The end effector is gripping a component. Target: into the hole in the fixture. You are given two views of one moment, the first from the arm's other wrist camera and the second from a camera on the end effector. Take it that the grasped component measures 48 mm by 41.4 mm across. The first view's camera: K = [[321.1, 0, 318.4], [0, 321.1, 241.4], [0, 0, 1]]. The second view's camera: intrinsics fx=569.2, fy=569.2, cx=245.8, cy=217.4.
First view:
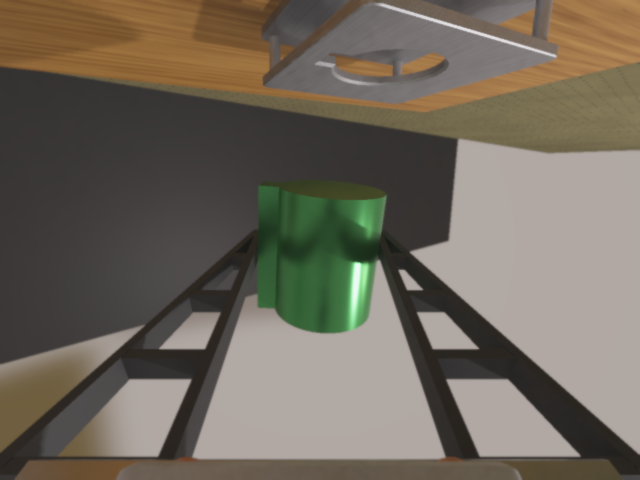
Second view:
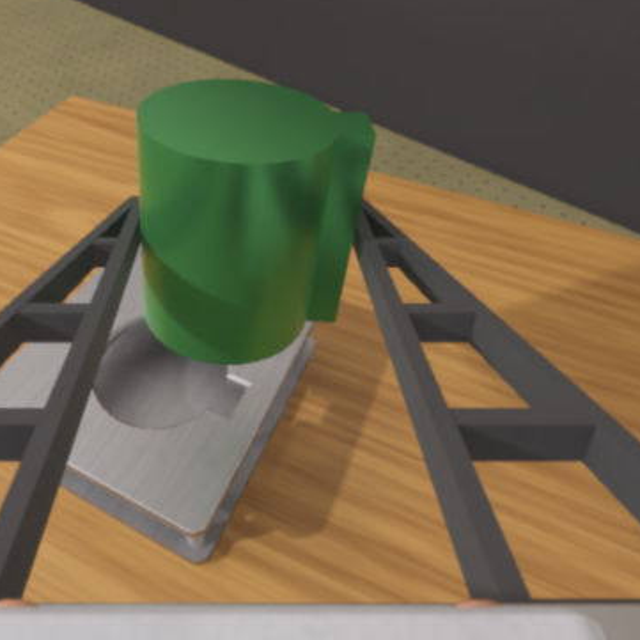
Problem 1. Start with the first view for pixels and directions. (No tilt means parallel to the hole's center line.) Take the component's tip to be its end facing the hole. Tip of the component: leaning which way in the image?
Right
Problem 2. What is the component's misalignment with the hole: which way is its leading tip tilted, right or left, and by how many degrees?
Right, 5 degrees
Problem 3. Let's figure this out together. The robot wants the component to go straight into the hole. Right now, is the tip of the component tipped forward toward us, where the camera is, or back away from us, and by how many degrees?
Forward toward us, 6 degrees.
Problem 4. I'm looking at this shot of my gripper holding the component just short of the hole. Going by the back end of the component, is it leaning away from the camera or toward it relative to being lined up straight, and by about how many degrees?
Away from the camera, 6°
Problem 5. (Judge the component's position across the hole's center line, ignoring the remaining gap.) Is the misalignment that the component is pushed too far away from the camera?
No
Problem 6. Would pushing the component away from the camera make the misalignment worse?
No
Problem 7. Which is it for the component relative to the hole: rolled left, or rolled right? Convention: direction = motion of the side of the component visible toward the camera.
Left
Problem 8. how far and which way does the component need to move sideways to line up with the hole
20.2 mm right
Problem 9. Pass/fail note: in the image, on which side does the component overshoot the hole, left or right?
Left
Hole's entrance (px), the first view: (388, 70)
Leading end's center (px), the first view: (332, 188)
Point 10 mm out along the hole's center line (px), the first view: (386, 97)
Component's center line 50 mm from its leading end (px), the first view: (322, 303)
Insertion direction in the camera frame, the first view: [0.01, -0.98, -0.21]
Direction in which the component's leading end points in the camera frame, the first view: [0.07, -0.94, -0.32]
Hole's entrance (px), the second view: (161, 364)
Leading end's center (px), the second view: (226, 302)
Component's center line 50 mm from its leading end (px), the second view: (238, 120)
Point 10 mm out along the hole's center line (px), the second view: (158, 345)
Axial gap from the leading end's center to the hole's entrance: 45.6 mm
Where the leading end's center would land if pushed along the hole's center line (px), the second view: (228, 400)
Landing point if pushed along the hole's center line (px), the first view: (334, 58)
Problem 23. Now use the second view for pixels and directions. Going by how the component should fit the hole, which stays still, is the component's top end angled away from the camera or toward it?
The top end is angled 6 degrees away from the camera.
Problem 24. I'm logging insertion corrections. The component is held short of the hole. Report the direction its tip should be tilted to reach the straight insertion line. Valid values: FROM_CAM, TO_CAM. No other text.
FROM_CAM
